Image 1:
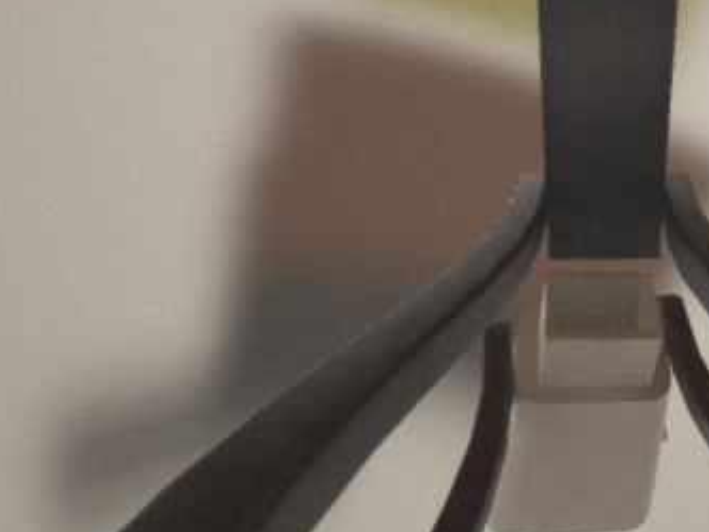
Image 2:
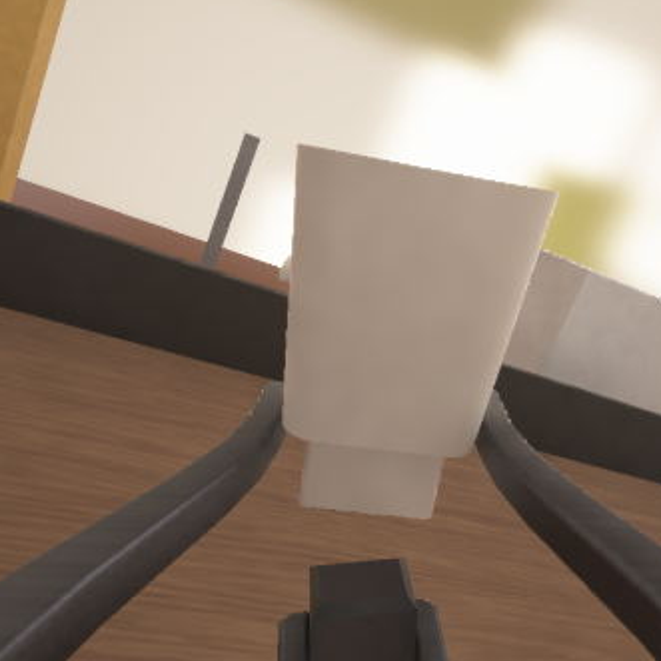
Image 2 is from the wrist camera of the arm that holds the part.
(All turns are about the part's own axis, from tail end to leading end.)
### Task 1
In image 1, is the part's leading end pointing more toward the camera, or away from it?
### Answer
toward

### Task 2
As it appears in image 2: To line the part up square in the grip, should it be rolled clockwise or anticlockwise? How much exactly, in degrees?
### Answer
clockwise, 4°
